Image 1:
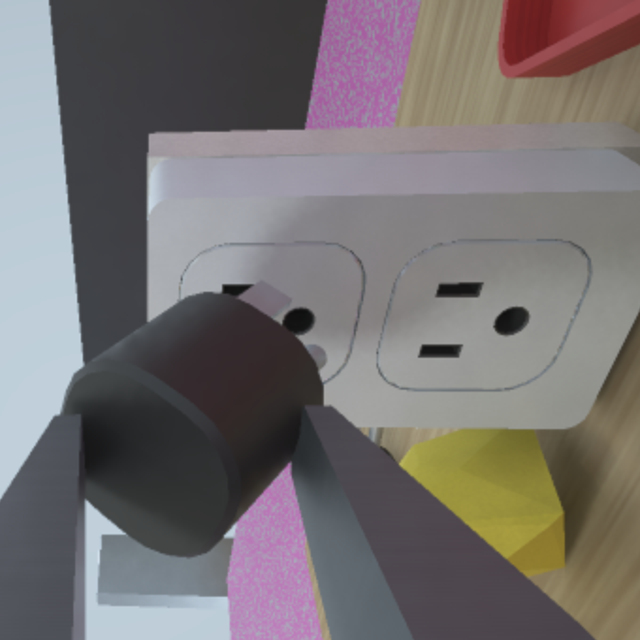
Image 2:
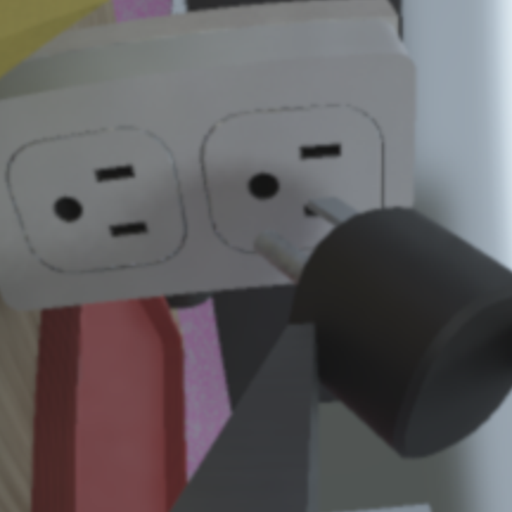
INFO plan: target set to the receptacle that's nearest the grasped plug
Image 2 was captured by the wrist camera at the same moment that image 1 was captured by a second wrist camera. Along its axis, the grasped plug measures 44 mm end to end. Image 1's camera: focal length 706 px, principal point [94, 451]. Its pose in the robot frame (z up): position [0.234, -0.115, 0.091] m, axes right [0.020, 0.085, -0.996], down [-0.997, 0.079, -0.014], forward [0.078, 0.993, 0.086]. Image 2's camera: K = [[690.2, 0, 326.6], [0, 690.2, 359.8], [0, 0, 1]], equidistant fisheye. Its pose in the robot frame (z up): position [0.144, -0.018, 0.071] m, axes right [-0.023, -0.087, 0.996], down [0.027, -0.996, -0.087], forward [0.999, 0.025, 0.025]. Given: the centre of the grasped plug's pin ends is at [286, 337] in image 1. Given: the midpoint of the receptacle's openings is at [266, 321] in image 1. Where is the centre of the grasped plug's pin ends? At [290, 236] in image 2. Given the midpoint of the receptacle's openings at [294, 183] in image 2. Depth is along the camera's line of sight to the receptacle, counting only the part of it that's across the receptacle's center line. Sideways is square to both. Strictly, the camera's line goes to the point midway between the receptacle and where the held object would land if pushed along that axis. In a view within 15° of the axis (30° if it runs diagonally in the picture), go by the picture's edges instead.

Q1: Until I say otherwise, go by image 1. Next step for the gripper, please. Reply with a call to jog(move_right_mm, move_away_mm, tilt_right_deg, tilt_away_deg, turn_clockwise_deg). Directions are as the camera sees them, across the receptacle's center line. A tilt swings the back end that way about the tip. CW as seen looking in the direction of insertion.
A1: jog(-2.6, 3.1, 31, 14, -18)
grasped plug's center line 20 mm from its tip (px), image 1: [227, 388]
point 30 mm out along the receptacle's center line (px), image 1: [288, 416]
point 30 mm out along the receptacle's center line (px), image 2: [303, 280]
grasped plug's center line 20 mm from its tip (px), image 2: [365, 291]
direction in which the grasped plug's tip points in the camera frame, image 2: [-0.62, -0.55, 0.56]
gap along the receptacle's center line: 12.1 mm
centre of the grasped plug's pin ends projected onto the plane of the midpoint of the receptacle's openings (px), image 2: [288, 201]
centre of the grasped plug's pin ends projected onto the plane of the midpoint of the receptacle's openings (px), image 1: [277, 304]
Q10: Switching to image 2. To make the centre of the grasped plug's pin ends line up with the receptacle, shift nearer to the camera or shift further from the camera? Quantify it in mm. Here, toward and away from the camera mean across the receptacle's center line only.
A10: 3.7 mm nearer
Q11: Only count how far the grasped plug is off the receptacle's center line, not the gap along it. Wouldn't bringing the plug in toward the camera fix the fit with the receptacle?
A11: Yes
